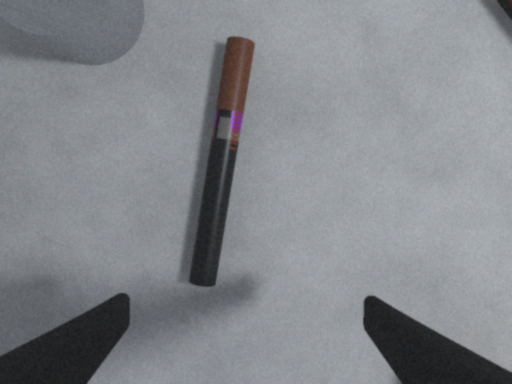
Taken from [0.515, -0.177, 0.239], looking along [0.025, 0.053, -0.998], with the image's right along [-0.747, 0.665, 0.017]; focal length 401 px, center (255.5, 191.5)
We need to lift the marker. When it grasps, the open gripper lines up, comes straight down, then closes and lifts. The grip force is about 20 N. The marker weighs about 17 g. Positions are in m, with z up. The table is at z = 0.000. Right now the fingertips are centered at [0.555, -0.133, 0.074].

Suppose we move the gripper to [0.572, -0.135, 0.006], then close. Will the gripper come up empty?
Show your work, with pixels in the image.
Open fingertips: [139, 285] and [306, 287]
Their height above the table: 0.006 m
Way in: clear.
The fingers overlap it by 0.010 m from their tips.
Width at the pads: 0.015 m
Once gripped, the pads press on it head-on.
Weight: about 17 g
Center of mass: [221, 163], 0.069 m horizontally from the middle of where it's gripped
The pads can hold that.
Answer: No

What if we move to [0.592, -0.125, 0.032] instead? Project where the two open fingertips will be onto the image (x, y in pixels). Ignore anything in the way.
[112, 339] and [297, 340]

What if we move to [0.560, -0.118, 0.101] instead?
[126, 375] and [402, 377]

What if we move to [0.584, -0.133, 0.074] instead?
[79, 354] and [312, 356]

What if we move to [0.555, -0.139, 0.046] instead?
[138, 280] and [338, 282]

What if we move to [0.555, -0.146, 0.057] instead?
[121, 276] and [334, 279]

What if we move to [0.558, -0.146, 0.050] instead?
[121, 276] and [326, 278]

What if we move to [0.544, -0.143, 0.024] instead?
[159, 250] and [340, 252]

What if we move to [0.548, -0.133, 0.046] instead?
[157, 280] and [358, 282]
